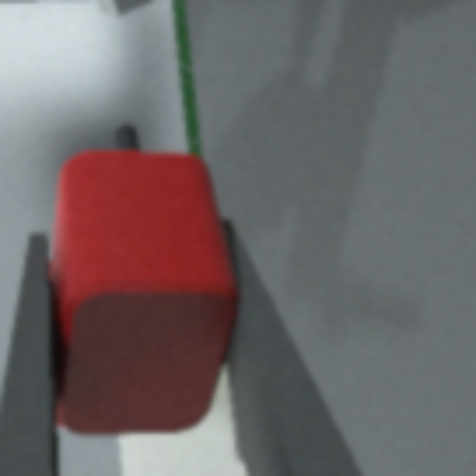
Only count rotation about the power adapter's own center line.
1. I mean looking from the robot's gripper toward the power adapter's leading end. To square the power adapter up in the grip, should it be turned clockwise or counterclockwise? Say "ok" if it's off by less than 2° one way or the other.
counterclockwise
